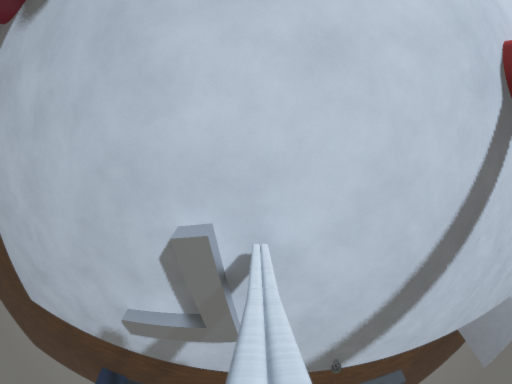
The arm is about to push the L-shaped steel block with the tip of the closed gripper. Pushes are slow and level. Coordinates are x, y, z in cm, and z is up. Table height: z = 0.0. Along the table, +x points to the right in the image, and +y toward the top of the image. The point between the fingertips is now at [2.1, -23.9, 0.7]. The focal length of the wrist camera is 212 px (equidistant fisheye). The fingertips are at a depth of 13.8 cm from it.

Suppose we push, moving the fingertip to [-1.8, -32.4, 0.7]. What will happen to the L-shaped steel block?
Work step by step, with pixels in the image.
The push goes from [259, 252] to [215, 324].
In the image, it goes mostly down.
The center of mass is at [189, 311].
The push's line passes right of the center of mass.
Pushing down, right of the center of mass, turns it clockwise.
Answer: It slides, and turns clockwise by about 10° (seen from above).

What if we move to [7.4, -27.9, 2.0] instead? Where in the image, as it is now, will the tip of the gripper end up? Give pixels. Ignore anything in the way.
[329, 301]

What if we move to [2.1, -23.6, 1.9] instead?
[260, 259]
